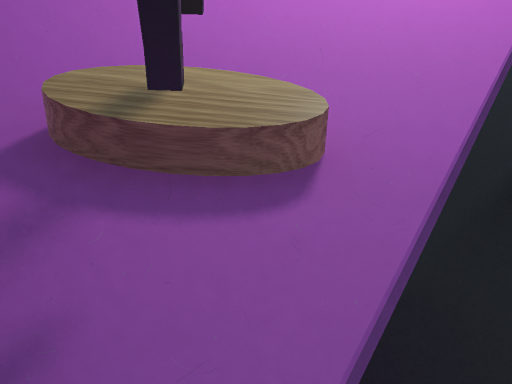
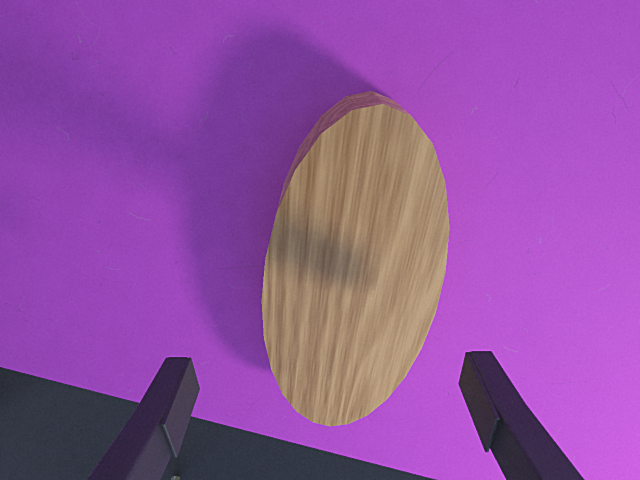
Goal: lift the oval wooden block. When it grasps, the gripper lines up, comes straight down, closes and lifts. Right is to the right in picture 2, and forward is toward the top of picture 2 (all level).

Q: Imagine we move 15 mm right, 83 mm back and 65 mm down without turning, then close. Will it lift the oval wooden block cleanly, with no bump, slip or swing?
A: No

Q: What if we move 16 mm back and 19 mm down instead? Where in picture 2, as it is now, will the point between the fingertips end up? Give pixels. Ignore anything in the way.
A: [326, 361]

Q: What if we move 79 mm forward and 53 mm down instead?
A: [327, 131]

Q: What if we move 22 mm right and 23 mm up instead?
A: [395, 427]

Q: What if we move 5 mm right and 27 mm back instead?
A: [339, 415]
